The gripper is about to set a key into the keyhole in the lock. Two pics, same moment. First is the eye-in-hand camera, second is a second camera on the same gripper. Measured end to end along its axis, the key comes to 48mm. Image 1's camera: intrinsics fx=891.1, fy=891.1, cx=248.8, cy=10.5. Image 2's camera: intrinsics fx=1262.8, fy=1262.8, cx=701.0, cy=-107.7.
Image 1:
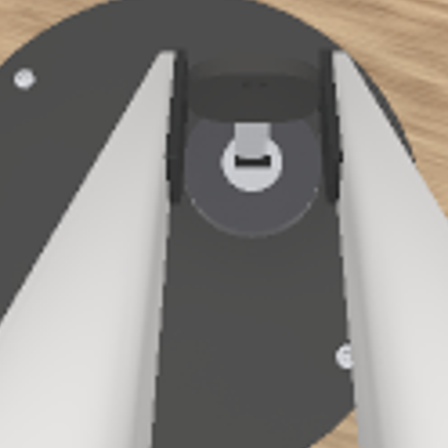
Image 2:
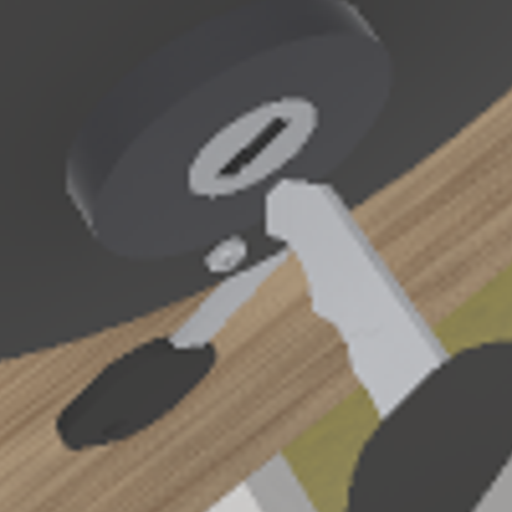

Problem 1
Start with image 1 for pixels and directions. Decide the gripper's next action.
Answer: It's lined up and straight, so push it straight in.
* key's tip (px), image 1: [252, 154]
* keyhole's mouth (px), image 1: [252, 162]
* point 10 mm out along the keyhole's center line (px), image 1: [252, 147]
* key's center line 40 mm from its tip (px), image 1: [253, 83]
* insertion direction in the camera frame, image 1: [0.00, 0.46, 0.89]
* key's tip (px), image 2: [280, 188]
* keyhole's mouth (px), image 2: [254, 147]
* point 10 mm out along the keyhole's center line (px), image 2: [306, 225]
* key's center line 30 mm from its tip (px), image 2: [456, 448]
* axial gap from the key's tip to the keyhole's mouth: 5 mm
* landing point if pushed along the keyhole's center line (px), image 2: [253, 148]
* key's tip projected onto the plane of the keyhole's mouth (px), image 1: [252, 162]
